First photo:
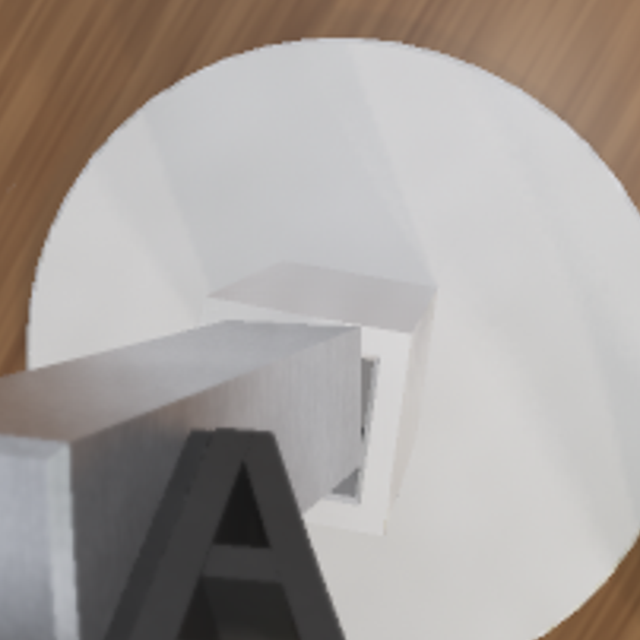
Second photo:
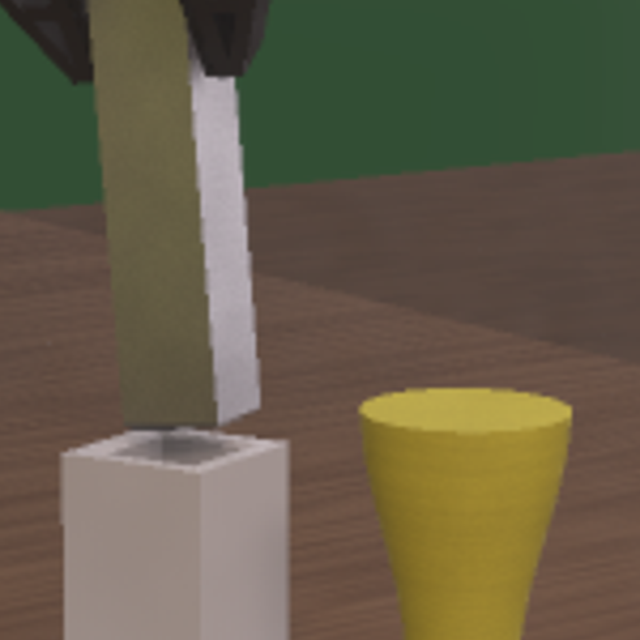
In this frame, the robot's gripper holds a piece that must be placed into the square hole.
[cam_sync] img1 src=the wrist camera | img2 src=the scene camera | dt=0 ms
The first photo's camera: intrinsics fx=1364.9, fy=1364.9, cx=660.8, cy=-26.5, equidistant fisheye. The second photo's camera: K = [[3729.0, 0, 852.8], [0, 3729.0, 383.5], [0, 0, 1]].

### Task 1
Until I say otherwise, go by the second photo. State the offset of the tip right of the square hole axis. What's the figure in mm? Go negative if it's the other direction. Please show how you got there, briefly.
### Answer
Tip at [193, 422], square hole at [176, 448]
Gap along the axis ≈ 3.6 mm
Pushed straight in, it lands at [193, 443]
Its miss has a component of 16.6 px right
Scale that way ≈ 6.06 px/mm
Offset = 16.6 / 6.06 = 2.7 mm
So: 2.7
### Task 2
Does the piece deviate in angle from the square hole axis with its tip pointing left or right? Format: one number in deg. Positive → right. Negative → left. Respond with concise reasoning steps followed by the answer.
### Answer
Tip at [193, 422]
50 mm back along its center line: [168, 125]
If it were straight, that would be at [193, 127]
The difference has a component of 24.7 px left
At about 6.13 px/mm, that's 24.7 / 6.13 = 4.0 mm
Its back end leans asin(4.0 / 50) = 5° that way, so its tip points right
So: 5
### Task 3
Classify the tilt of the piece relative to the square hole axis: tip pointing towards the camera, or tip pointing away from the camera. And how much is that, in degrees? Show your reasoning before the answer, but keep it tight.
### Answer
If it were straight, the piece would be seen about 78° from end-on
It's seen about 82° from end-on
Its back end leans 82 - 78 = 4° away from the camera, so its tip points towards the camera
So: Towards, 4°
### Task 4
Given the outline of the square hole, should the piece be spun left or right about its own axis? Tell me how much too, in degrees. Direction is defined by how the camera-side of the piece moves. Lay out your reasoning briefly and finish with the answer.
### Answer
Across its tip, its midline runs from [152, 423] to [234, 422]
Matched to the square hole, that would run from [155, 422] to [231, 423]
So it's rolled about 9° right
So: Left, 9°
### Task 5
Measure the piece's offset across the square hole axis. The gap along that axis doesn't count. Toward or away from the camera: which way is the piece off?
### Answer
Away from the camera
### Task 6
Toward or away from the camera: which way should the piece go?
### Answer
Toward the camera
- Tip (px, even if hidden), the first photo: [296, 390]
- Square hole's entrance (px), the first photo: [292, 418]
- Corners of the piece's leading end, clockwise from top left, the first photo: [238, 328], [354, 333], [355, 453], [239, 445]
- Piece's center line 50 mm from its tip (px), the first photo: [151, 463]
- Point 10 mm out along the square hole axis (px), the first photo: [279, 433]
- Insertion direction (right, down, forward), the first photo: [-0.11, 0.13, 0.99]
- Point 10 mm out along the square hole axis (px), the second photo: [176, 389]
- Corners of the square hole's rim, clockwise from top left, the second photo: [99, 451], [161, 431], [253, 444], [192, 464]
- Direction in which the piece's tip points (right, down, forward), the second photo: [0.06, 0.99, 0.14]
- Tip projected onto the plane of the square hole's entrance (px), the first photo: [300, 386]
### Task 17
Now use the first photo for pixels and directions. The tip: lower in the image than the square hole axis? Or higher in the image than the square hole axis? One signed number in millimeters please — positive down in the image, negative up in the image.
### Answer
-4.2
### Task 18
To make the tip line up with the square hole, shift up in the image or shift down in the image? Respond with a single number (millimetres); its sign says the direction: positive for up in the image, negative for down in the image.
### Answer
-4.2
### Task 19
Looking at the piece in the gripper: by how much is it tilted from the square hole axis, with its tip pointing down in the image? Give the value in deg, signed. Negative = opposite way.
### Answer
2
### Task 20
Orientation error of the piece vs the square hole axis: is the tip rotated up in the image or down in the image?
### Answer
Down
